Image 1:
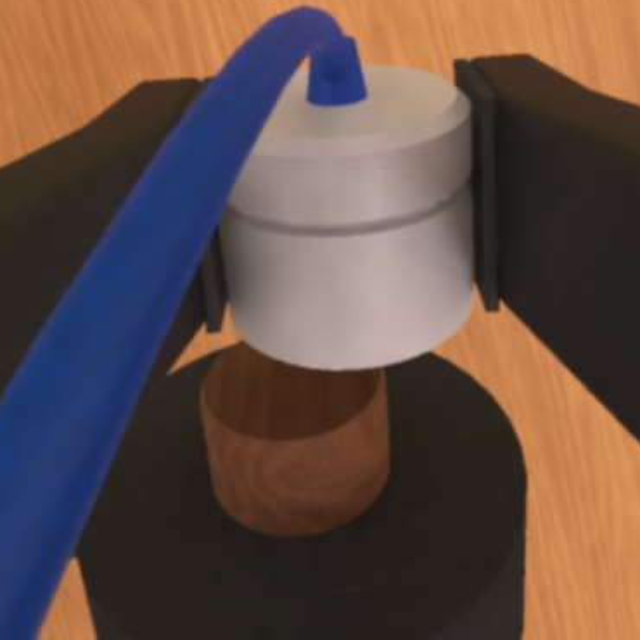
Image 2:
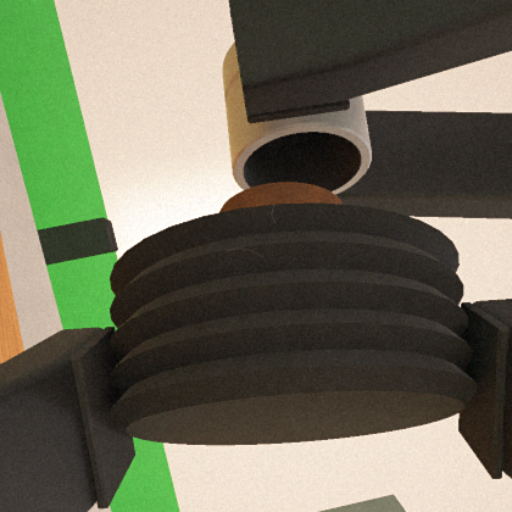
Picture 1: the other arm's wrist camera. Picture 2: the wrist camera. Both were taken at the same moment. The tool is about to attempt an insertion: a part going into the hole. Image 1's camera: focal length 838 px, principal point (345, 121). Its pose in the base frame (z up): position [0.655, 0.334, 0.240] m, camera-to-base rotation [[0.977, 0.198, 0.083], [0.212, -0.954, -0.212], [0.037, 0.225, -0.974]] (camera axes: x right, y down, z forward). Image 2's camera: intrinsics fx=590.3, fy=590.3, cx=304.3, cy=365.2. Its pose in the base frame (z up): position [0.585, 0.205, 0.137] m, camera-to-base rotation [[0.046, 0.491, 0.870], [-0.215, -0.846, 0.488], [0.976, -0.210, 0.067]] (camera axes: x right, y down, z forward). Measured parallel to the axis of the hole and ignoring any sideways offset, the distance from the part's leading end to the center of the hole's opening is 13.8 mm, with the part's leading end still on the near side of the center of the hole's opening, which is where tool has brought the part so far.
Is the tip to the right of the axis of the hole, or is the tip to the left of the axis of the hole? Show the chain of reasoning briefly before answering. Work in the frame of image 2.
Tip at (281, 215), hole at (302, 168)
Gap along the axis ≈ 13.8 mm
Pushed straight in, it lands at (273, 147)
Its miss has a component of 25.9 px left
Scale that way ≈ 5.28 px/mm
Offset = 25.9 / 5.28 = 4.9 mm
Answer: left
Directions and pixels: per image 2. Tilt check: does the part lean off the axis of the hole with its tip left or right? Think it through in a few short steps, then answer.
Tip at (281, 215)
30 mm back along its center line: (293, 380)
If it were straight, that would be at (301, 379)
The difference has a component of 8.1 px left
At about 6.04 px/mm, that's 8.1 / 6.04 = 1.3 mm
Its rear end leans asin(1.3 / 30) = 2° that way, so its tip points right
Answer: right
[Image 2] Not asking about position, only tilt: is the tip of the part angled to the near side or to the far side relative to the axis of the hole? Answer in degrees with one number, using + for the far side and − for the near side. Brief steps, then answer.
If it were straight, the part would be seen about 62° from end-on
It's seen about 62° from end-on
Its rear end leans 62 - 62 = 0°
Answer: 0
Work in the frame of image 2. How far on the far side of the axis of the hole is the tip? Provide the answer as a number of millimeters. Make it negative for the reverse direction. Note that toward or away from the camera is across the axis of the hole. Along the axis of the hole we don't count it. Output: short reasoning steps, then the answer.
Image 2: tip at (281, 215), hole at (302, 168)
Image 1: tip at (292, 377), hole at (351, 298)
Let g be the gap along the axis, d the offset away from image 2's camera, and s the offset to the right in image 2
s ≈ -4.9 mm
In image 2 it looks 7.3 mm out along the axis: 0.85 g + 0.52 d + 0.01 s = 7.3
In image 1 it looks -8.1 mm across the axis (right is positive): 1.0 d - 0.05 s = -8.1
Solving: g = 13.8 mm, d = -8.3 mm
Answer: -8.3
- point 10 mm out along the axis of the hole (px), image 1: (357, 372)
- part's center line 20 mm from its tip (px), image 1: (305, 499)
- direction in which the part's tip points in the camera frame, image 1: [-0.06, -0.93, -0.37]
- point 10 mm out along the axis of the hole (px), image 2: (308, 215)
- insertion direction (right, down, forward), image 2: [-0.12, -0.97, 0.23]
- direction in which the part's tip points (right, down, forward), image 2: [-0.07, -0.97, 0.23]
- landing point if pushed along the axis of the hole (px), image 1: (282, 279)
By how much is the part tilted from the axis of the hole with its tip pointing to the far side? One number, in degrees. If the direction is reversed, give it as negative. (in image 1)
-3
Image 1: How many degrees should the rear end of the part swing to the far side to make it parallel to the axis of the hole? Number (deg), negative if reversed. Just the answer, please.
-3
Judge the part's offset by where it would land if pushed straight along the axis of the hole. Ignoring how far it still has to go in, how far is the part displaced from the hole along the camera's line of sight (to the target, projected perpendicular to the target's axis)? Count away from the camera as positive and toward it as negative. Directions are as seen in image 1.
+5.7 mm
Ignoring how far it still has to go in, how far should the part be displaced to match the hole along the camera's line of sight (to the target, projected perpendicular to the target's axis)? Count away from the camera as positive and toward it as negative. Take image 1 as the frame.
-5.7 mm
